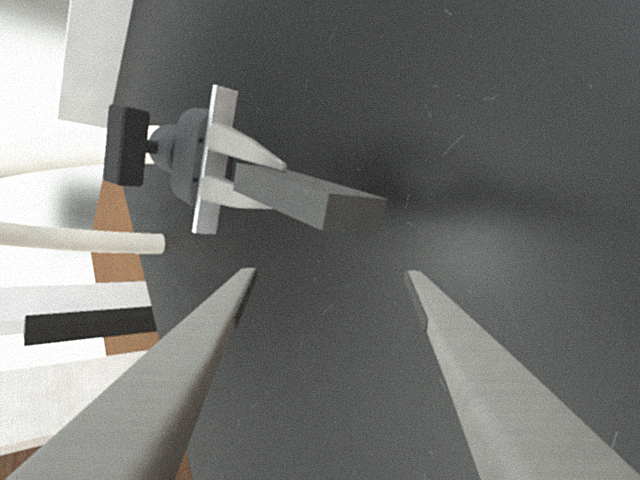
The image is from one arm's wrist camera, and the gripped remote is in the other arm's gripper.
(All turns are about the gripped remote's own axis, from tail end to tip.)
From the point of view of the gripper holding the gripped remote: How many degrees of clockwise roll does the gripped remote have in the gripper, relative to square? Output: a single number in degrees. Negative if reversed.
+1.6

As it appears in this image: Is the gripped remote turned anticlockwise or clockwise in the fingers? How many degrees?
1.6° anticlockwise

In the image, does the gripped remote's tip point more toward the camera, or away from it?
toward
